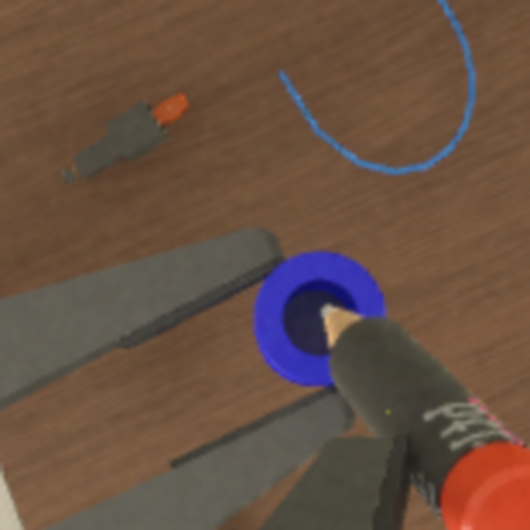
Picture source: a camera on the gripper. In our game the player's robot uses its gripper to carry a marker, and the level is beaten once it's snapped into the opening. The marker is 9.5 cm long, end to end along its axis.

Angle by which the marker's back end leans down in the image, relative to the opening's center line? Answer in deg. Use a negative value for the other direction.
18
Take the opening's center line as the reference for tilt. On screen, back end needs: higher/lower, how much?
Higher, 18°
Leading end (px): (326, 309)
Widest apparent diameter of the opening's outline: 78 px
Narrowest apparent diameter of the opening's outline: 76 px
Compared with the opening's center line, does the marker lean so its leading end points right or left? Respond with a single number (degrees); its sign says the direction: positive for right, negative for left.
-11
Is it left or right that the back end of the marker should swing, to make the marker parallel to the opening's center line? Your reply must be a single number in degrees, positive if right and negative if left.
-11
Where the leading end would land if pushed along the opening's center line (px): (320, 319)
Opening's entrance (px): (320, 318)
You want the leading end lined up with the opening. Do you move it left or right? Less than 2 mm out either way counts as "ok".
ok
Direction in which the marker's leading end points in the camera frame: [-0.27, -0.38, 0.89]
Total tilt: 22°
